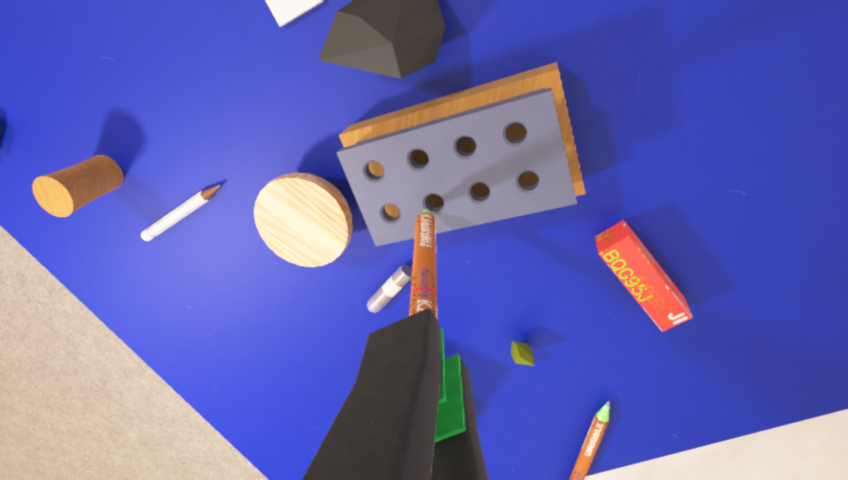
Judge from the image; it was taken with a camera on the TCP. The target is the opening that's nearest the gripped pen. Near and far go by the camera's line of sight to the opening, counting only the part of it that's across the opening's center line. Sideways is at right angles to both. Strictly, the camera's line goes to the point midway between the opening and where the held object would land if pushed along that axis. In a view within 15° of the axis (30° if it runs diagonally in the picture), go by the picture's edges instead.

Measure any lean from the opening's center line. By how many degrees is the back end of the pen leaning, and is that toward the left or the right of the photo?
9°, toward the right.
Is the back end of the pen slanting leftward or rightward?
It slants rightward.
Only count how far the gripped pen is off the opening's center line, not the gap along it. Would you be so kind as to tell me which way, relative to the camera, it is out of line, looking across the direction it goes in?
Away from the camera
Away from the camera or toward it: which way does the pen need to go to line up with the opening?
toward
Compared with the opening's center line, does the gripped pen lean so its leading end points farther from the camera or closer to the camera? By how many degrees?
7° farther
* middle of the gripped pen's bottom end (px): (426, 209)
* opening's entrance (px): (433, 203)
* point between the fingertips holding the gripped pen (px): (419, 354)
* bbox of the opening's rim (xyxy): [424, 194, 443, 212]
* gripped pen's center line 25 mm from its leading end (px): (425, 228)
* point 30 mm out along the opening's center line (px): (422, 229)
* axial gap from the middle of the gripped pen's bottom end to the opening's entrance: 2.8 mm
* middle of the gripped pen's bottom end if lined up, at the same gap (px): (432, 206)
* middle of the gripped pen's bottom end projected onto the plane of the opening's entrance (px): (427, 207)
